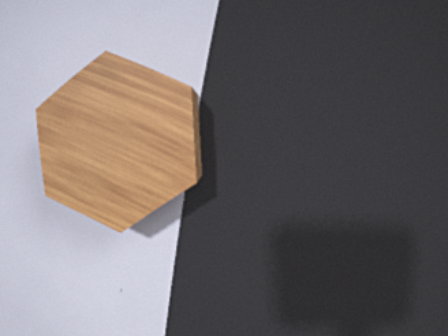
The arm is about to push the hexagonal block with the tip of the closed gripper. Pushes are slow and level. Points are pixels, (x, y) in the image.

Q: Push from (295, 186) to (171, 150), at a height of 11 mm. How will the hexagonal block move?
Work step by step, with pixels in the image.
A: In the image, it goes mostly left.
The center of mass is at (120, 140).
The push's line passes through the center of mass.
Pushing left, through the center of mass, slides it with almost no turn.
Answer: It slides along with almost no turn.
